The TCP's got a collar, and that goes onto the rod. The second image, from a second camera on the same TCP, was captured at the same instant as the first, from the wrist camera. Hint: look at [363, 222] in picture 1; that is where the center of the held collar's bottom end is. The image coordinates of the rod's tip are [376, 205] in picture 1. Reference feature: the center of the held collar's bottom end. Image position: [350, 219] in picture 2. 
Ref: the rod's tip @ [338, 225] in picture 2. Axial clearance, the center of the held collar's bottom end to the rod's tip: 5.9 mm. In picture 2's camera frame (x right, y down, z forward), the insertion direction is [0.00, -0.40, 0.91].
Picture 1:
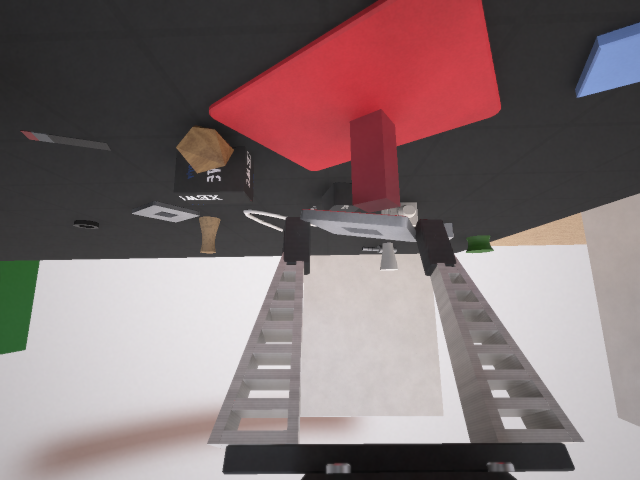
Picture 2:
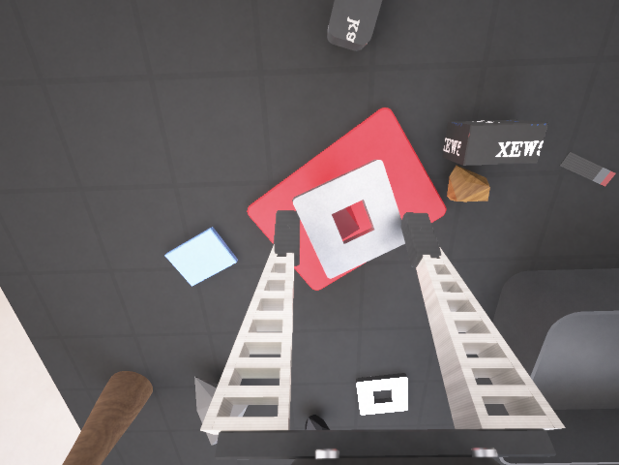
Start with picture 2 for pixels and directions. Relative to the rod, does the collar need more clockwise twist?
No.
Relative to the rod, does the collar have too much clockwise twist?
Yes.
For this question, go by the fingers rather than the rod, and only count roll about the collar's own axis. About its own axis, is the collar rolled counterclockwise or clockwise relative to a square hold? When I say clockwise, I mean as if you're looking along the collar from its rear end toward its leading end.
counterclockwise
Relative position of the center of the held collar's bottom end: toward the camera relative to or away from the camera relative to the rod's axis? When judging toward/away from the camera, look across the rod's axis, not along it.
toward
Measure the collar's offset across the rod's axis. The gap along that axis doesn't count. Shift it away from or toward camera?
Away
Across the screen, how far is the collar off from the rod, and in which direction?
6.4 mm to the right
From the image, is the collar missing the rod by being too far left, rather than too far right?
No
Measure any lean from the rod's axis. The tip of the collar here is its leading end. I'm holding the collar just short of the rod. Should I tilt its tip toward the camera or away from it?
Toward the camera.
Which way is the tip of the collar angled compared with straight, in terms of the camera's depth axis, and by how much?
Away from the camera, 3°
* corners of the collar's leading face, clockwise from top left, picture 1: [299, 208], [407, 215], [418, 234], [335, 226]
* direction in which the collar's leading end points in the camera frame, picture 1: [0.15, -0.99, 0.08]
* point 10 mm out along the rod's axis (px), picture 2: [340, 234]
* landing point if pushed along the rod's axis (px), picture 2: [349, 215]
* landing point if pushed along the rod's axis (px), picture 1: [363, 209]
